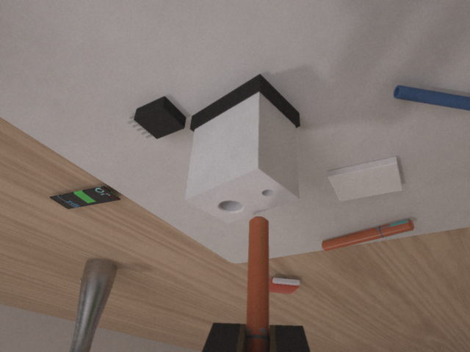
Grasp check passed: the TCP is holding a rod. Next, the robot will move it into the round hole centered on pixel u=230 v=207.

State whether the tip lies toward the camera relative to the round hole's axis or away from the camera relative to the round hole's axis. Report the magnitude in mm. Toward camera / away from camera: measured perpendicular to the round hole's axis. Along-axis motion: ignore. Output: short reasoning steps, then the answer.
Tip at [259, 219], round hole at [230, 207]
Gap along the axis ≈ 2.4 mm
Pushed straight in, it lands at [259, 214]
Its miss has a component of 6.5 px away from the camera
Scale that way ≈ 0.96 px/mm
Offset = 6.5 / 0.96 = 6.8 mm
Answer: Away, 6.8 mm
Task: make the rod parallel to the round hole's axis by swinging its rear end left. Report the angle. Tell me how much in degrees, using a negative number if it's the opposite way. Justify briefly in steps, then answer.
Tip at [259, 219]
50 mm back along its center line: [257, 327]
If it were straight, that would be at [257, 327]
The difference has a component of 0.0 px left
At about 2.42 px/mm, that's 0.0 / 2.42 = 0.0 mm
Its rear end leans asin(0.0 / 50) = 0° that way
Answer: 0
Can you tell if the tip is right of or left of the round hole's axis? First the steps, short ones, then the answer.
Tip at [259, 219], round hole at [230, 207]
Gap along the axis ≈ 2.4 mm
Pushed straight in, it lands at [259, 214]
Its miss has a component of 28.4 px right
Scale that way ≈ 2.06 px/mm
Offset = 28.4 / 2.06 = 13.8 mm
Answer: Right
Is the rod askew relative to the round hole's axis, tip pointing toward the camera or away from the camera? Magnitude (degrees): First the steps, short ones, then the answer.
If it were straight, the rod would be seen about 63° from end-on
It's seen about 63° from end-on
Its rear end leans 63 - 63 = 0°
Answer: 0°
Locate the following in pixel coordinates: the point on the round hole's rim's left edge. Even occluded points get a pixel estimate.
[219, 206]
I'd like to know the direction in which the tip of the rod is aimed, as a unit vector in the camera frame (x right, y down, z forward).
[0.05, -0.83, 0.55]
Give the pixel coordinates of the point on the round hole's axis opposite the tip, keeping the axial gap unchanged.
[230, 211]
